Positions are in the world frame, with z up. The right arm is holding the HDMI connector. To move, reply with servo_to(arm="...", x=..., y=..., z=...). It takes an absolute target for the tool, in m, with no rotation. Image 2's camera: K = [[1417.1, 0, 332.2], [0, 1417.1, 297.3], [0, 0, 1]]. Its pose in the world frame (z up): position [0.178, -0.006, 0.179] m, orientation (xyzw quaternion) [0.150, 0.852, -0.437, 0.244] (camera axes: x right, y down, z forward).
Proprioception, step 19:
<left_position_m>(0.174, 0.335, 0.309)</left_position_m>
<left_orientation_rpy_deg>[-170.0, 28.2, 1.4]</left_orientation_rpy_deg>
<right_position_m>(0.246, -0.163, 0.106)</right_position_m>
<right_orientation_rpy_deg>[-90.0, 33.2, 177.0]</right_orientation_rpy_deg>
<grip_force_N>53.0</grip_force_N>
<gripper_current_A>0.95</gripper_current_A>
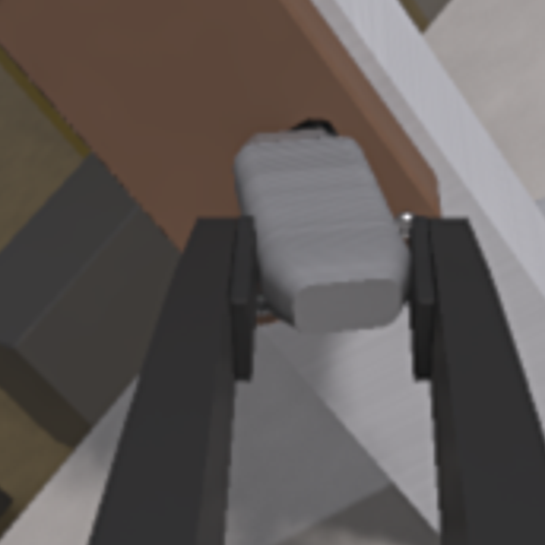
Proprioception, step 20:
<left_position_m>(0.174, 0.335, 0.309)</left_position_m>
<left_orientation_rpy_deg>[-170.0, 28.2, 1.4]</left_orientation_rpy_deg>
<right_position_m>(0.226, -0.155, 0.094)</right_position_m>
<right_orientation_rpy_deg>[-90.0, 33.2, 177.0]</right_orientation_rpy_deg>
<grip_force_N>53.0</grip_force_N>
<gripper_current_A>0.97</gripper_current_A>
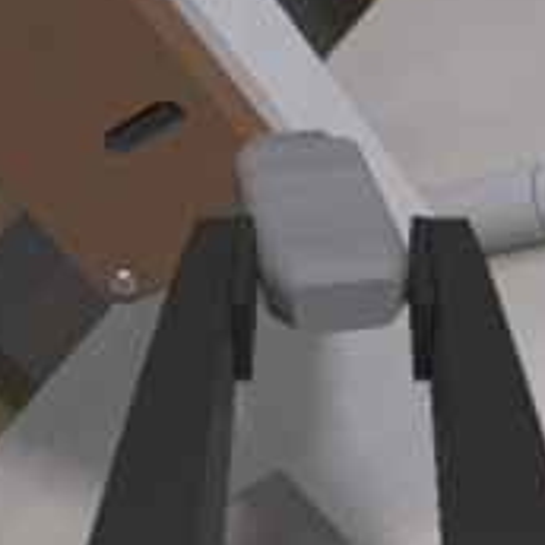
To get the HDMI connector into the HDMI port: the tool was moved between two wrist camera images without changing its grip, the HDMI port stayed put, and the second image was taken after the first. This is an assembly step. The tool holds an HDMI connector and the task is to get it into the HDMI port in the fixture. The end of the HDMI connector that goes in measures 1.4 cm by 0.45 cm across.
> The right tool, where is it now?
(0.226, -0.155, 0.094)
